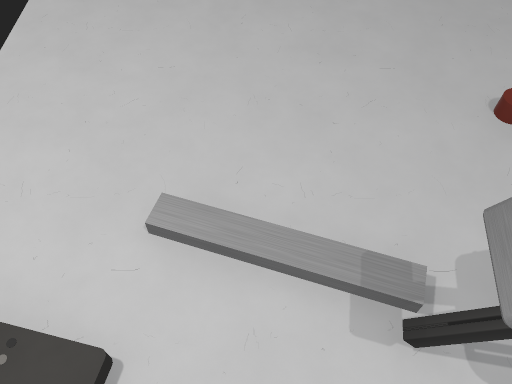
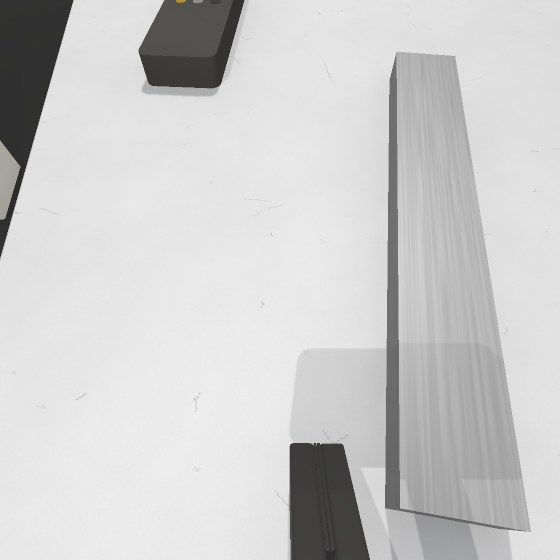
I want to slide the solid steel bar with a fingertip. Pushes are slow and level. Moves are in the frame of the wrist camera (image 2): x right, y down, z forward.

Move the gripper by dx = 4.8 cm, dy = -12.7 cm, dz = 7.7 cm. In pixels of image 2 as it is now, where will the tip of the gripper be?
[394, 144]

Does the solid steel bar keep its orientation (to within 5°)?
Yes.
